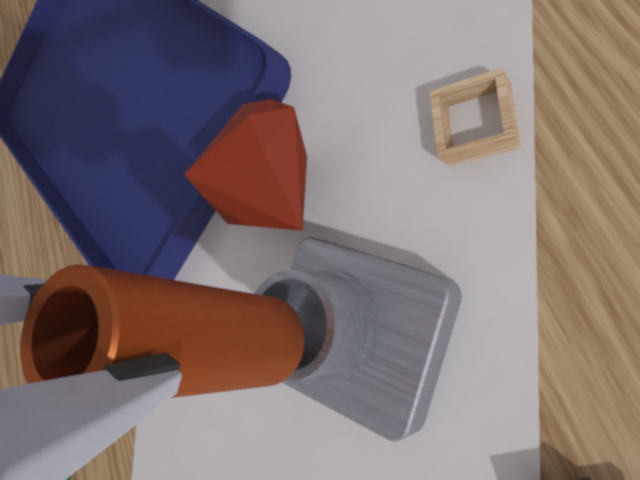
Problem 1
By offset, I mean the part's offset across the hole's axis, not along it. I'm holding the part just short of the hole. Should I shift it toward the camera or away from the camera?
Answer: I should shift it toward the camera.

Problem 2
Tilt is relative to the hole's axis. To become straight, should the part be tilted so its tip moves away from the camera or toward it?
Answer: It should be tilted so its tip moves toward the camera.

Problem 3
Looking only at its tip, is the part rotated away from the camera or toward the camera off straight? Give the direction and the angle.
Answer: Away from the camera, 5.6°

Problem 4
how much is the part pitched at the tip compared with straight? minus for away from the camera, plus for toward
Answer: -5.6°

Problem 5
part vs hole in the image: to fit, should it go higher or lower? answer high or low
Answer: high

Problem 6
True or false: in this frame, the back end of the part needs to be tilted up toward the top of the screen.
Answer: False

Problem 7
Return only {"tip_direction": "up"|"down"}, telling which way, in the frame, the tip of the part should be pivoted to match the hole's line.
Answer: {"tip_direction": "up"}

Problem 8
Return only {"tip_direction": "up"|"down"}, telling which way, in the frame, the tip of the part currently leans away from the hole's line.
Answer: {"tip_direction": "down"}
